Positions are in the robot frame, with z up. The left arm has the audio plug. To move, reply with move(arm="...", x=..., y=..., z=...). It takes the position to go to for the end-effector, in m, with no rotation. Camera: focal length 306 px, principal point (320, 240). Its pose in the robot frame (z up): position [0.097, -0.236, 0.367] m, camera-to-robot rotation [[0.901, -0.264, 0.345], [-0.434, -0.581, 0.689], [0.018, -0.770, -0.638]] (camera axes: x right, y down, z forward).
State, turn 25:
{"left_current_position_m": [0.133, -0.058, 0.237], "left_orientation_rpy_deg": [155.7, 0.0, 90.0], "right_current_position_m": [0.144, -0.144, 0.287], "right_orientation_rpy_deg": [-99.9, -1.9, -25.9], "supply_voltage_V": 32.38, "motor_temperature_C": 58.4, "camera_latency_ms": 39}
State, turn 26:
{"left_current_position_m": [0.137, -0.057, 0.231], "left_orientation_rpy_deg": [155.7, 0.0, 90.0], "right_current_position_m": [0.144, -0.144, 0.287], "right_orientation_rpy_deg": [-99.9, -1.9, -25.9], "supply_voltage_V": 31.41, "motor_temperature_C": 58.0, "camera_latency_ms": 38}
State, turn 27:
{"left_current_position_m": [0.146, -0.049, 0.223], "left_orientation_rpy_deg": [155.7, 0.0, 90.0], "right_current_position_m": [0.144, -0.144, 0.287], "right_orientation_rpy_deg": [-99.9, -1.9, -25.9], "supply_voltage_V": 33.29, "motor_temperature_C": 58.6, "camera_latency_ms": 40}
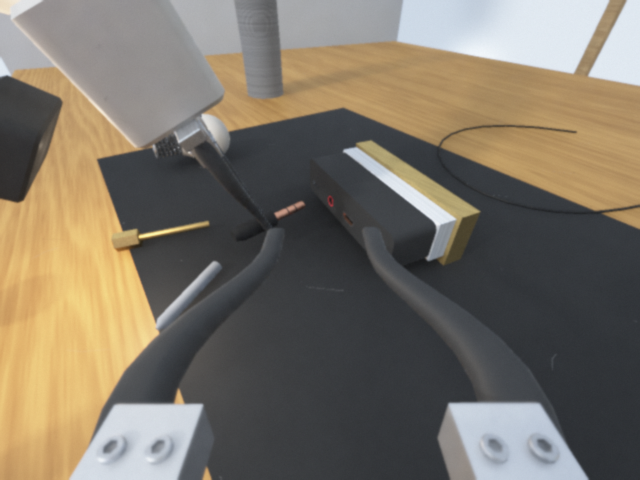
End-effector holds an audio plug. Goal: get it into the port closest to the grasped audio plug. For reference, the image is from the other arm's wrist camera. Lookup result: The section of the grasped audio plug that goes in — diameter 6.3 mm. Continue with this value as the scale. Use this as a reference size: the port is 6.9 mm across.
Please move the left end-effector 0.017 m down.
move(arm="left", x=0.146, y=-0.049, z=0.206)
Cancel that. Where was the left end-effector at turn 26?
[0.137, -0.057, 0.231]
